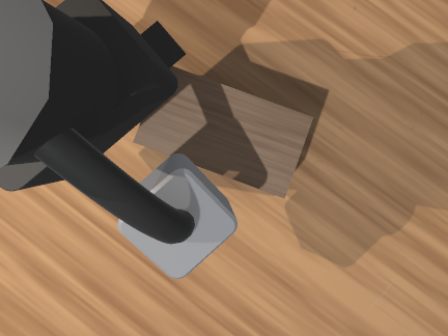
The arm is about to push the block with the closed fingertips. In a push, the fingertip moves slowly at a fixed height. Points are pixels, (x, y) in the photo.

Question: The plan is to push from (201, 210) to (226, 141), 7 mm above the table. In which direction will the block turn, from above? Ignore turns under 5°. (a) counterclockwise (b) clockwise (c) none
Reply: c
